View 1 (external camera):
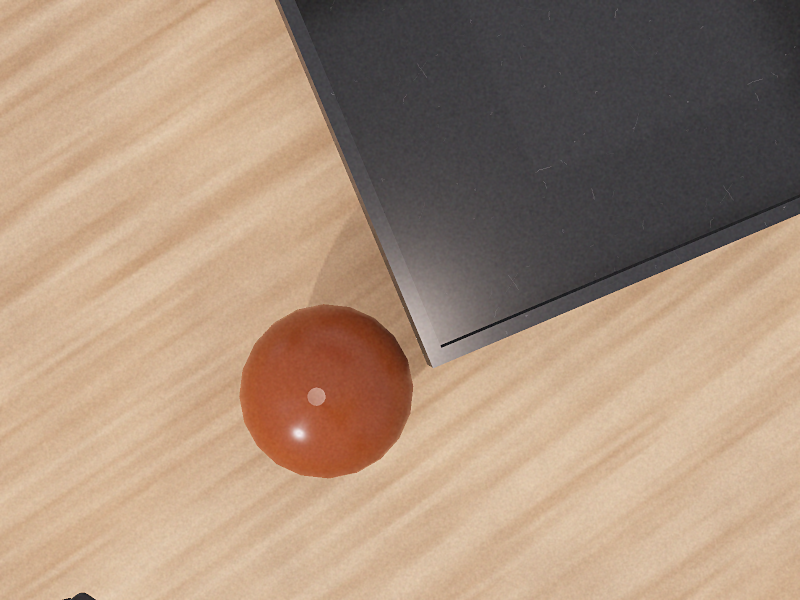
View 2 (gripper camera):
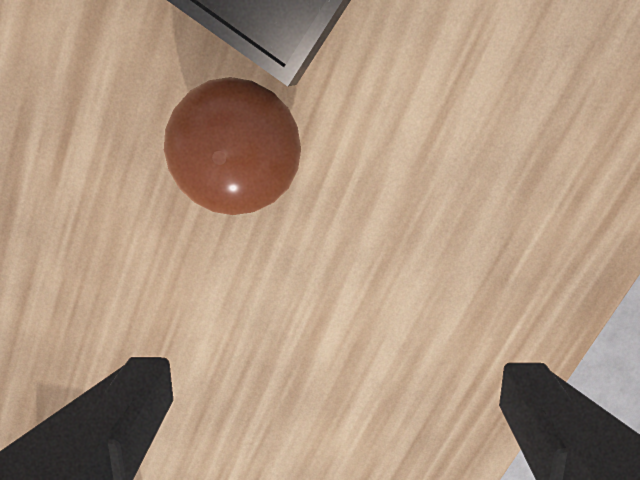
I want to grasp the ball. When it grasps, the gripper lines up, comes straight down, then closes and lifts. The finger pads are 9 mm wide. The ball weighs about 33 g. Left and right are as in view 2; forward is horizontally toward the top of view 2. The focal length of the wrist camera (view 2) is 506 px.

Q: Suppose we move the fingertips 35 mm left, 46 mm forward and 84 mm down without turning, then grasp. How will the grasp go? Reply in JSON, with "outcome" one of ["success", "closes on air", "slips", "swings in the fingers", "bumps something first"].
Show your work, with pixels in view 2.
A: Open fingertips: (136, 138) and (343, 138)
Their height above the table: 19 mm
Way in: clear.
The fingers overlap it by 28 mm from their tips.
Width at the pads: 47 mm
Once gripped, the pads press on it head-on.
Weight: about 33 g
Center of mass: (234, 147), 3 mm horizontally from the middle of where it's gripped
The pads can hold that.
Answer: {"outcome": "success"}

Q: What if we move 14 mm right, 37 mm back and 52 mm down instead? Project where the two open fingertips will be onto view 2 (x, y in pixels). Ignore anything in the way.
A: (267, 387) and (483, 390)

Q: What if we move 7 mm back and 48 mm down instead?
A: (219, 315) and (452, 317)

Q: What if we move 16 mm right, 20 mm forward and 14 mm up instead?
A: (225, 333) and (623, 338)

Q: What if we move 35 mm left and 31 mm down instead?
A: (86, 316) and (343, 319)

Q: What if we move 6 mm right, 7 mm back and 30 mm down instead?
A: (228, 341) and (488, 345)

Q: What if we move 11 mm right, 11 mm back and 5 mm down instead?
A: (226, 410) and (535, 415)

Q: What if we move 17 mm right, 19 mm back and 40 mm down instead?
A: (268, 360) and (509, 364)
